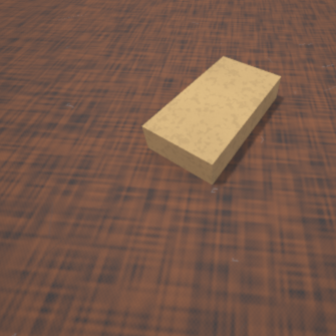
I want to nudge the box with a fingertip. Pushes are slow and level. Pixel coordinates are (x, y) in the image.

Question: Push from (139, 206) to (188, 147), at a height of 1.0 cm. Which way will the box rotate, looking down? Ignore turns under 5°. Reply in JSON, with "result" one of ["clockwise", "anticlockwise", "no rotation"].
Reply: {"result": "no rotation"}
